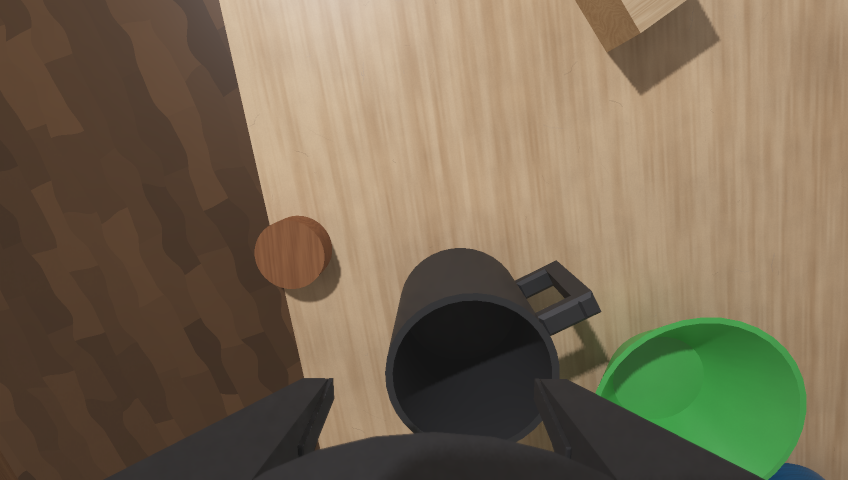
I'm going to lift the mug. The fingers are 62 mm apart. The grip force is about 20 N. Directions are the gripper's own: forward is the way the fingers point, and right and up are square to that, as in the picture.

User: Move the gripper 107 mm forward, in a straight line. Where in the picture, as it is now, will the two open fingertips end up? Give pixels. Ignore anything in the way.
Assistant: [376, 286] and [489, 285]

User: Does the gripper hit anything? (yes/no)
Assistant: yes
